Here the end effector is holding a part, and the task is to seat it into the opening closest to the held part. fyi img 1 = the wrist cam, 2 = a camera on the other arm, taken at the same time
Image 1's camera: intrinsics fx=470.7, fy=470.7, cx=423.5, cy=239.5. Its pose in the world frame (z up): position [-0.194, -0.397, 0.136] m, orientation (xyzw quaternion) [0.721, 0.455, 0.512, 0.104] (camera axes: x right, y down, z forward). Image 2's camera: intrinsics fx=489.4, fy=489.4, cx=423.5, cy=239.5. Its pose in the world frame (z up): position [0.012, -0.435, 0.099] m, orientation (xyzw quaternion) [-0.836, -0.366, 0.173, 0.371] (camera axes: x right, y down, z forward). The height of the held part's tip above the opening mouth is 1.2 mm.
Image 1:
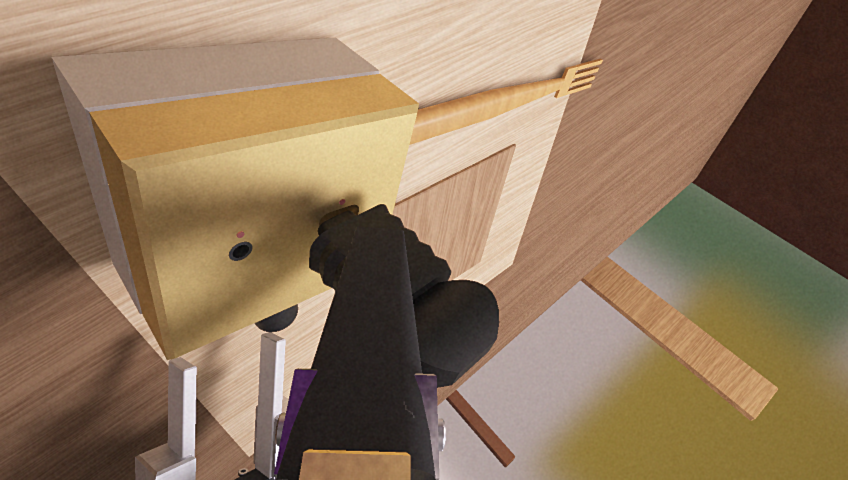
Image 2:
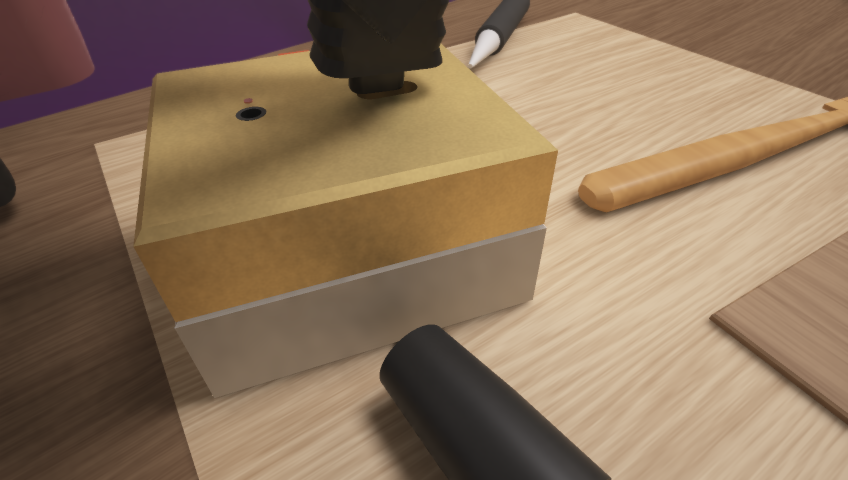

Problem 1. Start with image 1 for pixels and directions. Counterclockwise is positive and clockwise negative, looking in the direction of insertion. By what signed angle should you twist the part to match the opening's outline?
-4°
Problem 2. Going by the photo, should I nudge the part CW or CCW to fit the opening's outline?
Nudge it 4° CW.
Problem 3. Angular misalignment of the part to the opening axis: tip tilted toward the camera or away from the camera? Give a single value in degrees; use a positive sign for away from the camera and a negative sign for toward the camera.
-6
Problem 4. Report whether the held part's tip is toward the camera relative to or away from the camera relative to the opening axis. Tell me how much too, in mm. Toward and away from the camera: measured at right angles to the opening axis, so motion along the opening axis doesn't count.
1.5 mm toward
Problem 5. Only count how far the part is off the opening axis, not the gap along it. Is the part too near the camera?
Yes
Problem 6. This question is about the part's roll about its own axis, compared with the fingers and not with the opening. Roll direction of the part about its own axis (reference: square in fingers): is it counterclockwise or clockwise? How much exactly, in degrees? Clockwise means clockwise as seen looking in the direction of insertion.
4 deg clockwise
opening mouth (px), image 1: [339, 217]
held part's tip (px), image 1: [334, 222]
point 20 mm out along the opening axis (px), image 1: [377, 257]
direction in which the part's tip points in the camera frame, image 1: [-0.69, -0.63, 0.36]
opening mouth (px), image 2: [387, 89]
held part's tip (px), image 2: [376, 86]
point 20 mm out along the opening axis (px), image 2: [380, 0]
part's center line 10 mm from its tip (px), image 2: [377, 44]
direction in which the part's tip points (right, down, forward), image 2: [-0.08, 0.73, 0.68]
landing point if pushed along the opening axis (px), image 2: [377, 91]
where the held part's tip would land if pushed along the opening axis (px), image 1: [332, 219]
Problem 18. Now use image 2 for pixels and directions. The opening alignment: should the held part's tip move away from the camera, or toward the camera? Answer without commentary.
away
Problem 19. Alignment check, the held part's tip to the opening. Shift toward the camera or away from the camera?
away
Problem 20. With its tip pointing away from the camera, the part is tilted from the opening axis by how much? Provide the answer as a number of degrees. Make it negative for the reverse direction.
2
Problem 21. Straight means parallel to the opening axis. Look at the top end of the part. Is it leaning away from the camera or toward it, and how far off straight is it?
Toward the camera, 2 degrees
